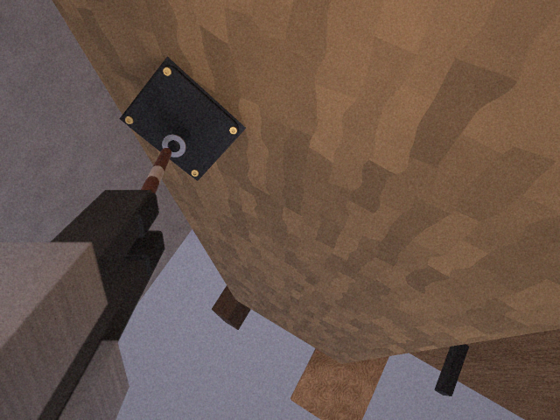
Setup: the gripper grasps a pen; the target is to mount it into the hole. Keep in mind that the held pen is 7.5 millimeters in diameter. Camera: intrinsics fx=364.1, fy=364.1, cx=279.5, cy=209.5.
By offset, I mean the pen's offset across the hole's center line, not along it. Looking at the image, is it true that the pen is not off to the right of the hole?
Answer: Yes
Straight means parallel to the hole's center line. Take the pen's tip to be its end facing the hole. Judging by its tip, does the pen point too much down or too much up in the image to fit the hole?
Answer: down
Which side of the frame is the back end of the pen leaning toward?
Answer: Right
